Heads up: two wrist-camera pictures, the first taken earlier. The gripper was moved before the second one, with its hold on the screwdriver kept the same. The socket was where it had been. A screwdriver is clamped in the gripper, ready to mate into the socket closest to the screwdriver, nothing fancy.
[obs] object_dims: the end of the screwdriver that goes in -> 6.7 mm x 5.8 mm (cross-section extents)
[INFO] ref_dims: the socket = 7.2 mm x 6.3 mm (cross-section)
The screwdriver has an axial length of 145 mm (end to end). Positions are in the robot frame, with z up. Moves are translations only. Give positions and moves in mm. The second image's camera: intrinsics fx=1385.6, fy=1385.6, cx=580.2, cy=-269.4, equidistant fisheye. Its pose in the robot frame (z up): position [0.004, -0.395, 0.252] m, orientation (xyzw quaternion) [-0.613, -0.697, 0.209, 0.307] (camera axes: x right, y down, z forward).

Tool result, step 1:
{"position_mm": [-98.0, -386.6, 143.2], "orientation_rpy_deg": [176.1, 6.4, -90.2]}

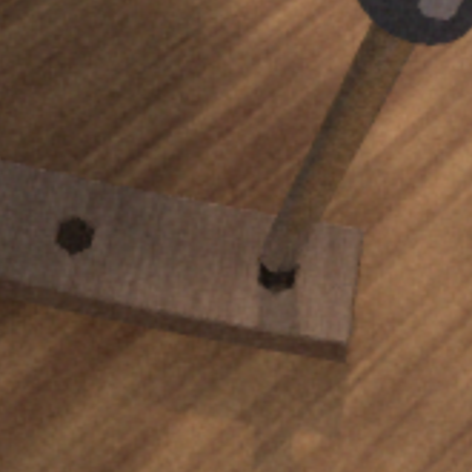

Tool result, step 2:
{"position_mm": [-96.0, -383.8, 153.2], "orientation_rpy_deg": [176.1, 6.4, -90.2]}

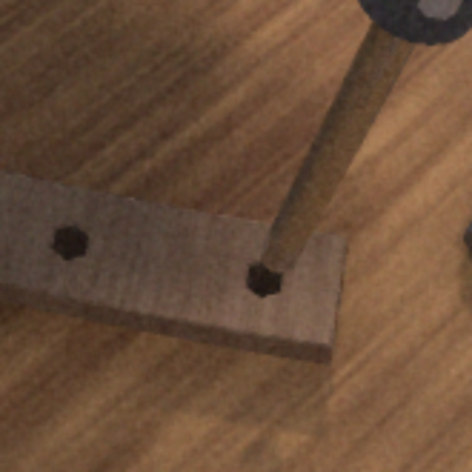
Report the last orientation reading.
[176.1, 6.4, -90.2]
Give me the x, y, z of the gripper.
[-96.0, -383.8, 153.2]
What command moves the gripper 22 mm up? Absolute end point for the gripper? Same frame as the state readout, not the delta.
[-96.0, -383.8, 175.2]
